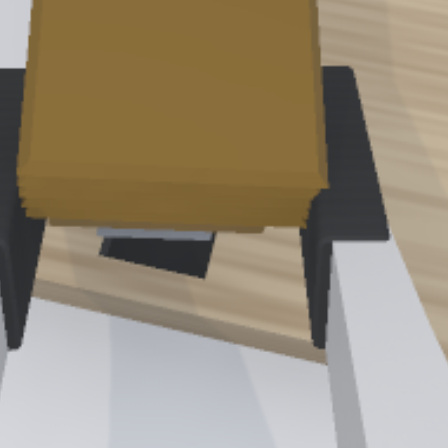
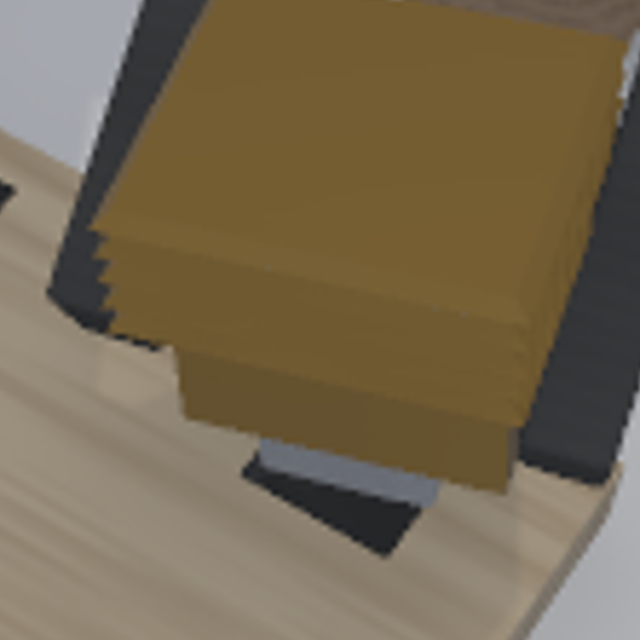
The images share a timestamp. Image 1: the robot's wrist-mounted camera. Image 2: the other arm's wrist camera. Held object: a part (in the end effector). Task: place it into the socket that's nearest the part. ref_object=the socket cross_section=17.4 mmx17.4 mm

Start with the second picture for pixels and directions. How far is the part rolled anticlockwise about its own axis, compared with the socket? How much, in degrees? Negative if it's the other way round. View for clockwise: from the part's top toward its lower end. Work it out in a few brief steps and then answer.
Across its lower end, its midline runs from (294, 404) to (454, 442)
Matched to the socket, that would run from (303, 390) to (446, 457)
So it's rolled about 14° anticlockwise
=> 14
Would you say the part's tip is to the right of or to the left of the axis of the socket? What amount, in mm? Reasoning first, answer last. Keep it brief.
Lower end at (373, 423), socket at (357, 456)
Gap along the axis ≈ 8.4 mm
Pushed straight in, it lands at (366, 470)
Its miss has a component of 11.0 px to the right
Scale that way ≈ 9.95 px/mm
Offset = 11.0 / 9.95 = 1.1 mm
=> 1.1 mm right
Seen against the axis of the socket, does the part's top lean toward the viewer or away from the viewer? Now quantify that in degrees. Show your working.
Lower end at (373, 423)
30 mm back along its center line: (367, 211)
If it were straight, that would be at (404, 226)
The difference has a component of 11.3 px away from the viewer
At about 9.03 px/mm, that's 11.3 / 9.03 = 1.3 mm
Its top leans asin(1.3 / 30) = 2° that way, so its lower end points toward the viewer
=> 2° away
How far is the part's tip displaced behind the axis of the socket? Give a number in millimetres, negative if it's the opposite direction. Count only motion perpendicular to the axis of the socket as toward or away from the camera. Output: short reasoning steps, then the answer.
The second picture: lower end at (373, 423), socket at (357, 456)
The first picture: lower end at (154, 188), socket at (165, 217)
Let g be the gap along the axis, d the offset away from the second picture's camera, and s the offset to the right in the second picture
s ≈ 1.1 mm
In the second picture it looks 3.4 mm out along the axis: 0.55 g + 0.83 d = 3.4
In the first picture it looks 4.6 mm out along the axis: 0.4 g - 0.92 d - 0.07 s = 4.6
Solving: g = 8.4 mm, d = -1.4 mm
=> -1.4
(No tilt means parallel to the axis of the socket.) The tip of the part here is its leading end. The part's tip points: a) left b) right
b
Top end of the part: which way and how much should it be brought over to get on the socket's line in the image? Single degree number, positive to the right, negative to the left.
6°
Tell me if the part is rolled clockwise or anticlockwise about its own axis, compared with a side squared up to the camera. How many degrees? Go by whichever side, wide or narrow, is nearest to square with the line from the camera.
19° clockwise
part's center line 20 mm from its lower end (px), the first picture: (164, 131)
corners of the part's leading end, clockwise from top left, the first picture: (104, 139), (206, 144), (206, 239), (99, 235)
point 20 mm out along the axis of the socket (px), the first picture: (159, 162)
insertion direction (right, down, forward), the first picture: [0.00, 0.50, 0.87]
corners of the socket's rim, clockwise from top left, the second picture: (329, 358), (475, 437), (386, 559), (238, 475)
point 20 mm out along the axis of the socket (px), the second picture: (375, 338)
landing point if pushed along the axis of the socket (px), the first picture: (157, 210)
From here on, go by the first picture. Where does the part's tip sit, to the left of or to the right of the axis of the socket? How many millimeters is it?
1.2 mm left
